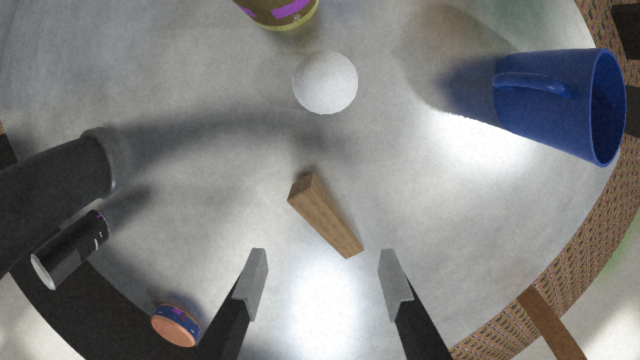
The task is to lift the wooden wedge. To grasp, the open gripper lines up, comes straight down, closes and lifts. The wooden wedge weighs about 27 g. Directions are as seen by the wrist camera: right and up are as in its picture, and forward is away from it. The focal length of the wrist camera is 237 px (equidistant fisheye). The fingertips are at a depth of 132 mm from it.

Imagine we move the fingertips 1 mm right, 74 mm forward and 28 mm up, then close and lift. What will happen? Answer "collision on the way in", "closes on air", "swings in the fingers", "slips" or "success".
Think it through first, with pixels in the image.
Open fingertips: (286, 202) and (361, 202)
Their height above the table: 16 mm
Way in: clear.
The fingers overlap it by 20 mm from their tips.
Width at the pads: 32 mm
Once gripped, the pads press on it head-on.
Weight: about 27 g
Center of mass: (323, 214), 16 mm horizontally from the middle of where it's gripped
The pads can hold that.
Answer: success
